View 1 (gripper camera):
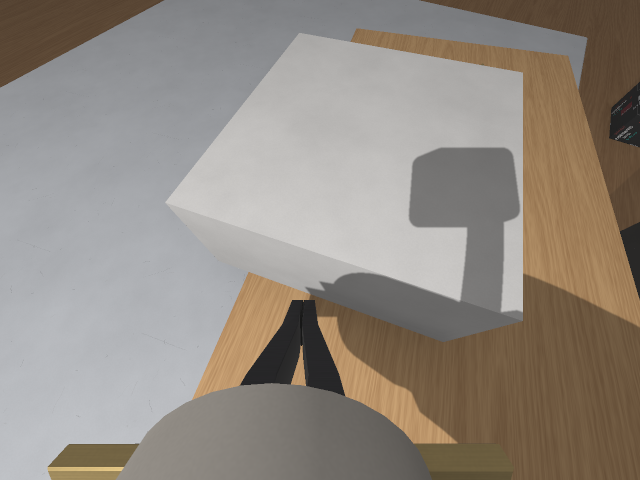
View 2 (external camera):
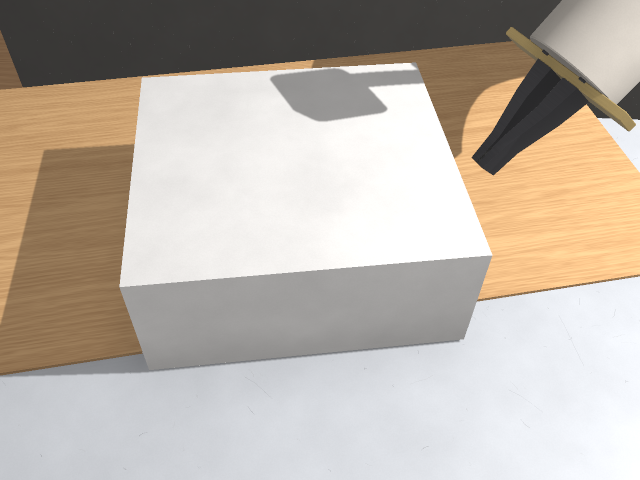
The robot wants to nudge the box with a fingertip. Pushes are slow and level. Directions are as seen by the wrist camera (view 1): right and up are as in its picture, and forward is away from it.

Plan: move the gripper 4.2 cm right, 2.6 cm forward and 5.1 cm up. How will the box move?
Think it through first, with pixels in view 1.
The push goes from [303, 314] to [371, 223].
In view 1, it goes mostly up.
The center of mass is at [363, 171]. Projected to the push's height, it's at [367, 151].
The push's line passes right of the center of mass.
Pushing up, right of the center of mass, turns it counterclockwise.
Answer: It slides, and turns counterclockwise by about 10° (seen from above).

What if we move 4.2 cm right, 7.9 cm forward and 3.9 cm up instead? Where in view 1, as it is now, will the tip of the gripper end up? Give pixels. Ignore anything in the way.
[358, 241]

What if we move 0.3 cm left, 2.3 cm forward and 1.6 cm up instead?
[301, 278]

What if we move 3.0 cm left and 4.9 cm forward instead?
[267, 295]

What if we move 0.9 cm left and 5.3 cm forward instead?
[296, 293]
